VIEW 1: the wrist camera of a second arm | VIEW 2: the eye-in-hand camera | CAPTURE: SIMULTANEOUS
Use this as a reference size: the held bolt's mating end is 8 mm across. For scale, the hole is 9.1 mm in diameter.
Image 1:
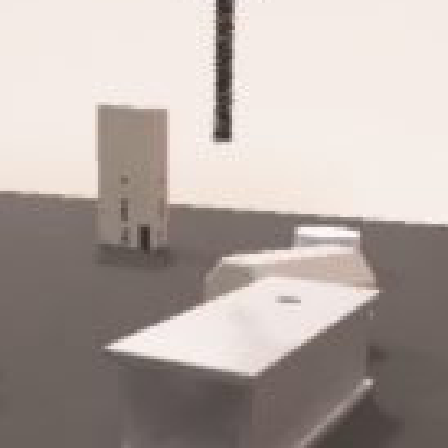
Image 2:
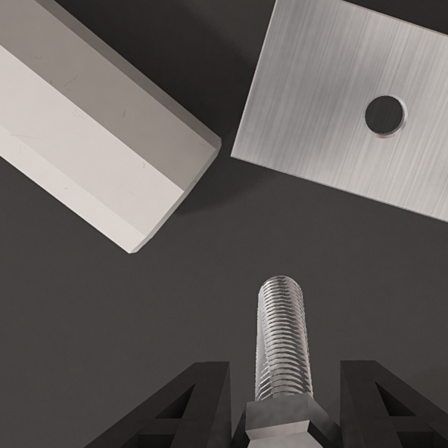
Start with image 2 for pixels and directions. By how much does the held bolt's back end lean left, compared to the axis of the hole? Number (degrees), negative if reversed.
-1.0
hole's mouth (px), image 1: x=290, y=299
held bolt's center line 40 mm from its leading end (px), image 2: x=285, y=421
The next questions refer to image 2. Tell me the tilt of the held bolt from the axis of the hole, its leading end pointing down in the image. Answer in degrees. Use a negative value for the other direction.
-0.4
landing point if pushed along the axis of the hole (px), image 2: x=280, y=224
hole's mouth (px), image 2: x=385, y=116
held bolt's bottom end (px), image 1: x=222, y=142
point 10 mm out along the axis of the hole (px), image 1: x=292, y=267
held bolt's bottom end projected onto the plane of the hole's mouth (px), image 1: x=218, y=278
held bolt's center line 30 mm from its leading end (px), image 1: x=224, y=36
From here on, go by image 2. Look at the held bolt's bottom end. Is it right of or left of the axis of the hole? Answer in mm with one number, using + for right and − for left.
-24
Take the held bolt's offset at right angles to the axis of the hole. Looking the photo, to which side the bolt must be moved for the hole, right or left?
Right
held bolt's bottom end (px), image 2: x=280, y=294
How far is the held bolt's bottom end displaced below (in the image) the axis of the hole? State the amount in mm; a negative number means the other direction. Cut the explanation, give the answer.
26
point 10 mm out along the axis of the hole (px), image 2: x=391, y=123
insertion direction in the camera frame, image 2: [0.00, -0.31, 0.95]
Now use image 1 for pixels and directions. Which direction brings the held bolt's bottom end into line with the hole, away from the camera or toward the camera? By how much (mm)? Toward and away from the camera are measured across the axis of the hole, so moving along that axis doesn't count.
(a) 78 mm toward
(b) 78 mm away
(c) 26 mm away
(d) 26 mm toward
d
